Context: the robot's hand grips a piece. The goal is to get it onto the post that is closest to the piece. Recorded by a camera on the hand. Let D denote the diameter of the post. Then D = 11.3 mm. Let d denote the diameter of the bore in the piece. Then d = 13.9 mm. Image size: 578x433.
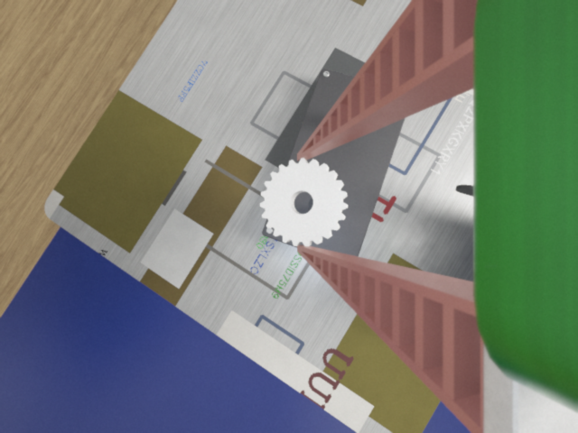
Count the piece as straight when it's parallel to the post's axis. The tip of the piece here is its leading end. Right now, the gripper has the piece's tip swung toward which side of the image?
Right
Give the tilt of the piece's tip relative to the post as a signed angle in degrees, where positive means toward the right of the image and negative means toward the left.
+10°
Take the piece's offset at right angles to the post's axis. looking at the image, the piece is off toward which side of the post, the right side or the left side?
the left side
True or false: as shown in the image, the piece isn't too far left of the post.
False
